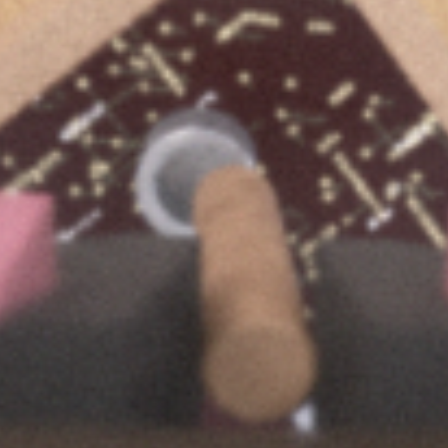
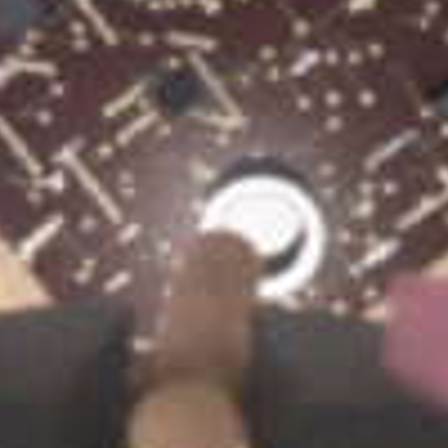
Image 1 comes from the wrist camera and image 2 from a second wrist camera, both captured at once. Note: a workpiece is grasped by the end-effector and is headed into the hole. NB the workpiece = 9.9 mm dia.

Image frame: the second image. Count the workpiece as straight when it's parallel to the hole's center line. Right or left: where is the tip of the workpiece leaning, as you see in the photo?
right
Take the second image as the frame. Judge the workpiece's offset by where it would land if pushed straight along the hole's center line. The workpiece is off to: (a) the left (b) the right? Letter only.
a
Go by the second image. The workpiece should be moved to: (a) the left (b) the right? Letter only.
b
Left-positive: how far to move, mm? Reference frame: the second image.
-4.7 mm
